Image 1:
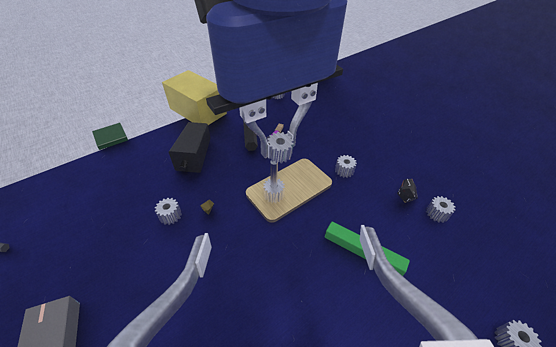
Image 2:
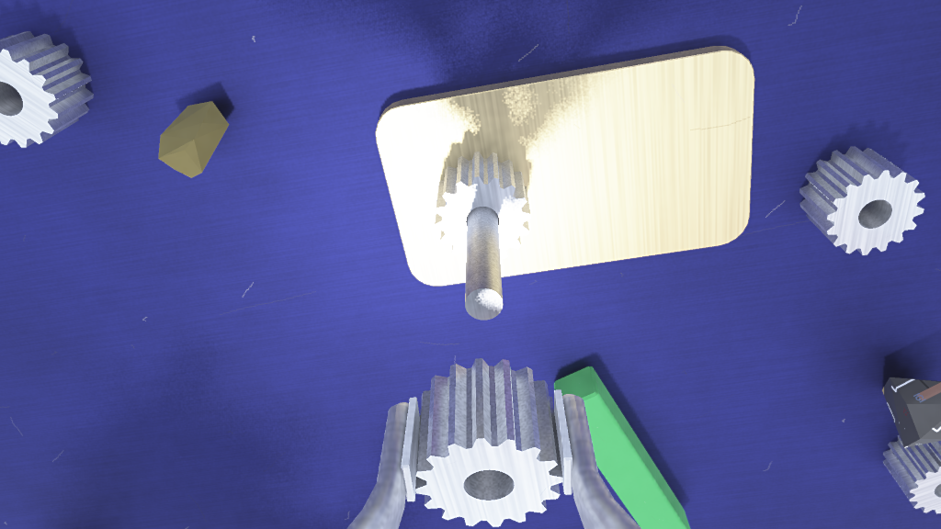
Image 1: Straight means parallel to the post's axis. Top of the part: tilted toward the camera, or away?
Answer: Toward

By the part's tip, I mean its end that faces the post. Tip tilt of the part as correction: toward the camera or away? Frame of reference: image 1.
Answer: As correction, the tip should be tilted 5.8° toward the camera.

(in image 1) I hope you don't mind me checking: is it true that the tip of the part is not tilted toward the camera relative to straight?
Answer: Yes

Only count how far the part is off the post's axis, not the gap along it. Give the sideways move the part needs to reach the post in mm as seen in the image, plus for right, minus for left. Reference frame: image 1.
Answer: -4.6 mm

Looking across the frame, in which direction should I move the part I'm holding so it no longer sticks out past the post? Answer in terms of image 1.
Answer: To the left.

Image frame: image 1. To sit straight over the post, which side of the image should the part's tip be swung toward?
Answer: Right

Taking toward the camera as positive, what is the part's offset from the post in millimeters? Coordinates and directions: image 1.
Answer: 8.0 mm

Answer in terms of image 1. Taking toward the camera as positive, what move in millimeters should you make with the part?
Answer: -8.0 mm
